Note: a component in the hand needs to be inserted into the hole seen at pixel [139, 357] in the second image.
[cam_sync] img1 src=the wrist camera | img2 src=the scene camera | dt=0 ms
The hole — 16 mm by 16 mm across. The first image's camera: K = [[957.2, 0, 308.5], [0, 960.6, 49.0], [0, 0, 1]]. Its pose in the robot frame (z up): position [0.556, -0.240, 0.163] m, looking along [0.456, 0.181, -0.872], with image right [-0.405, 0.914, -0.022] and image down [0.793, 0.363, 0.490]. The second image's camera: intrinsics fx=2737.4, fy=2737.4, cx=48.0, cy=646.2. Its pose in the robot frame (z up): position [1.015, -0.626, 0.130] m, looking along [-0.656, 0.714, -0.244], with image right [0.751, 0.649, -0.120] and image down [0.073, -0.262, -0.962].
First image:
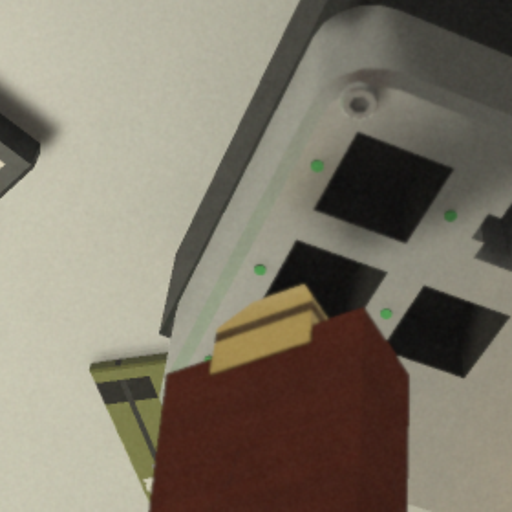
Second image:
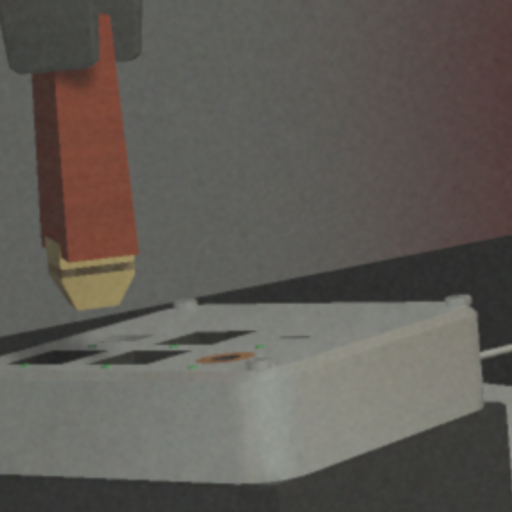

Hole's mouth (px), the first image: (321,290)
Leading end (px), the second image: (94,305)
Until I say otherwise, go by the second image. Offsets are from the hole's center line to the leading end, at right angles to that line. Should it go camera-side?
No.
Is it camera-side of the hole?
Yes.
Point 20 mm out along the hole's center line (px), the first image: (320,389)
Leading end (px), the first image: (291,312)
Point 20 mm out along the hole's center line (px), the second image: (128,260)
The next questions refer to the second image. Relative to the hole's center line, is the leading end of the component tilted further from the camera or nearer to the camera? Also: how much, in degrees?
Further, 2°
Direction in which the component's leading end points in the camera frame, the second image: [0.09, 0.96, 0.27]
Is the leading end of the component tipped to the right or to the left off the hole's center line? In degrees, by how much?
Left, 2°
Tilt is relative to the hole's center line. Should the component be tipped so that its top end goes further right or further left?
left
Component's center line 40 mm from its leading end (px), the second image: (76,106)
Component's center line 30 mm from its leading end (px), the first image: (277,501)
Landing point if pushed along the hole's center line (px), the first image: (294,256)
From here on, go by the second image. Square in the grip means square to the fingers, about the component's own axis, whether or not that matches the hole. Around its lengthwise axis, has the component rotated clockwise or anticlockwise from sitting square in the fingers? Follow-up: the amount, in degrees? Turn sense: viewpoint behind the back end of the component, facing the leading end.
Anticlockwise, 28°
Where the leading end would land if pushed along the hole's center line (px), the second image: (101,363)
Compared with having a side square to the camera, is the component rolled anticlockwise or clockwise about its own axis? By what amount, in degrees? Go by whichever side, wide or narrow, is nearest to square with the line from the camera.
Anticlockwise, 11°
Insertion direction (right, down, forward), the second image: [0.12, 0.96, 0.24]
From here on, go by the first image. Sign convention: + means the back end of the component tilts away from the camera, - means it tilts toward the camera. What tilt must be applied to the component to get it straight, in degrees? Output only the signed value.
-2
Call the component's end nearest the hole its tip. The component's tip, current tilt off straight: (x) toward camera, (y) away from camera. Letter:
x
